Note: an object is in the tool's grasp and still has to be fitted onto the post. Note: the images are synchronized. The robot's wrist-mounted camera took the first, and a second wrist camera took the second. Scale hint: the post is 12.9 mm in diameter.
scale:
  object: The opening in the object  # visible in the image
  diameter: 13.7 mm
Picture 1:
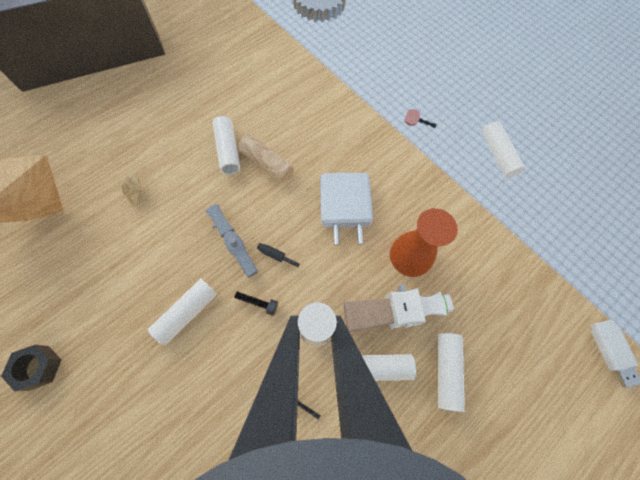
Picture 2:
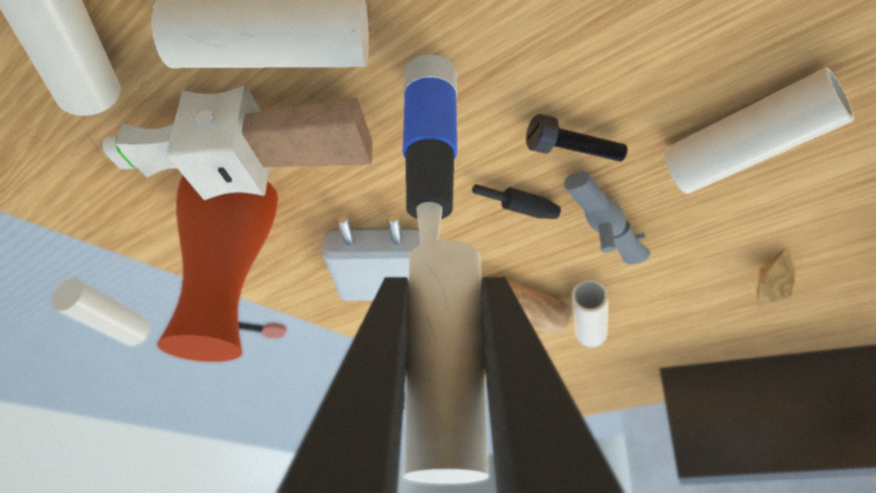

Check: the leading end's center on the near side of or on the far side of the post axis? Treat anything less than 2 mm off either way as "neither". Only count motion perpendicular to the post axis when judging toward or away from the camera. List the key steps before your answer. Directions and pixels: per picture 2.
Leading end at (444, 256), post at (429, 248)
Gap along the axis ≈ 3.9 mm
Pushed straight on, it lands at (444, 242)
Its miss has a component of 6.4 px to the near side
Scale that way ≈ 2.02 px/mm
Offset = 6.4 / 2.02 = 3.2 mm
Answer: Near side

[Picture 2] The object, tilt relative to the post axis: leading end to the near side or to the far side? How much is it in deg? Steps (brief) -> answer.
Leading end at (444, 256)
30 mm back along its center line: (445, 383)
If it were straight, that would be at (445, 383)
The difference has a component of 0.5 px to the near side
At about 1.37 px/mm, that's 0.5 / 1.37 = 0.4 mm
Its rear end leans asin(0.4 / 30) = 1° that way, so its leading end points to the far side
Answer: 1° to the far side

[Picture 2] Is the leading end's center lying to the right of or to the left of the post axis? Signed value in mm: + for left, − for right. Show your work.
Leading end at (444, 256), post at (429, 248)
Gap along the axis ≈ 3.9 mm
Pushed straight on, it lands at (444, 242)
Its miss has a component of 15.5 px right
Scale that way ≈ 4.21 px/mm
Offset = 15.5 / 4.21 = 3.7 mm
Answer: -3.7
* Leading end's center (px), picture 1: (315, 332)
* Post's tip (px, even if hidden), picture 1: (321, 327)
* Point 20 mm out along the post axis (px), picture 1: (322, 322)
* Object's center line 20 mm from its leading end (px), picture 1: (315, 328)
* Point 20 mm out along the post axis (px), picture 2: (428, 327)
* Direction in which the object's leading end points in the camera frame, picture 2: [0.00, -0.87, 0.49]
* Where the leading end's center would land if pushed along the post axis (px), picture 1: (315, 332)
